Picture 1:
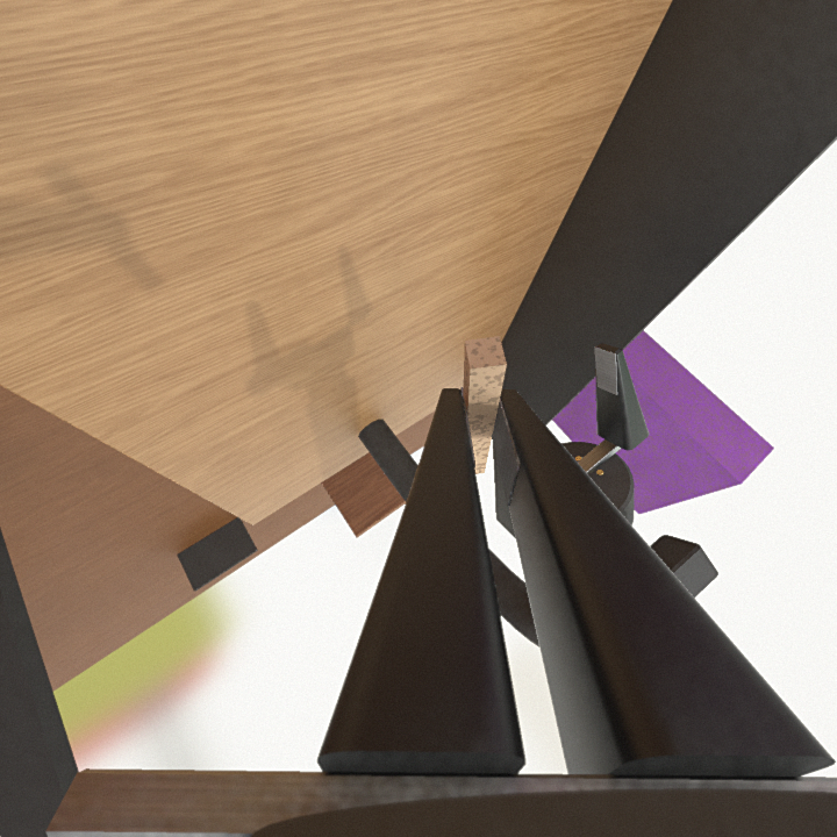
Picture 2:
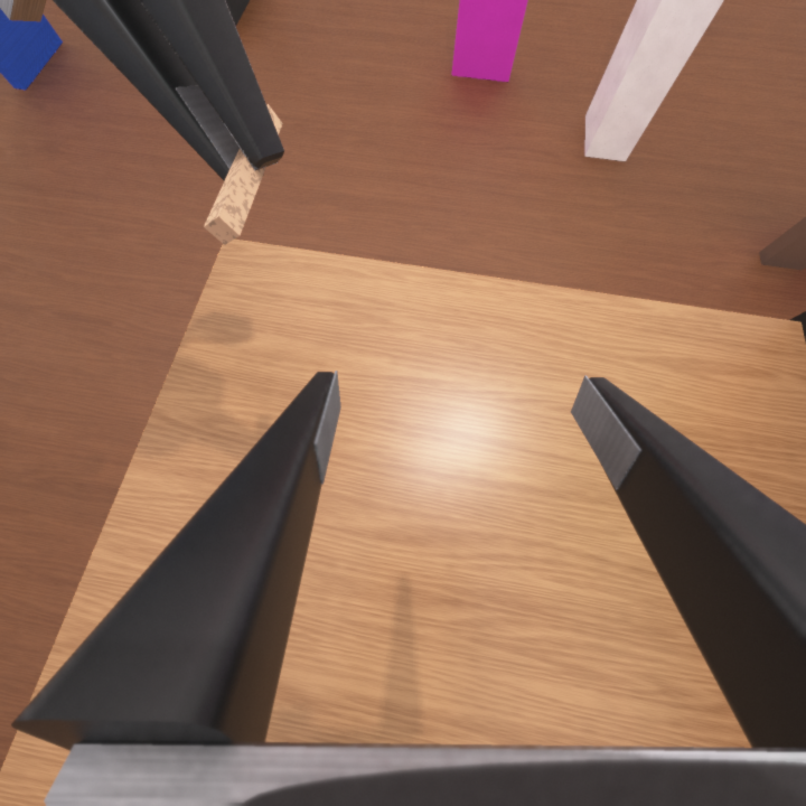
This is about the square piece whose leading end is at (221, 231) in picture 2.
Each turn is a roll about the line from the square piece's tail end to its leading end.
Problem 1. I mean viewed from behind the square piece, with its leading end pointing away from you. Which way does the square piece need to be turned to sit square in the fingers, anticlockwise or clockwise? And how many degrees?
clockwise, 6°
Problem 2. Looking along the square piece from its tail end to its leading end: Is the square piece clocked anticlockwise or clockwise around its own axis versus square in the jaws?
anticlockwise
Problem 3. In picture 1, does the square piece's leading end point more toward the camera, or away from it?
away
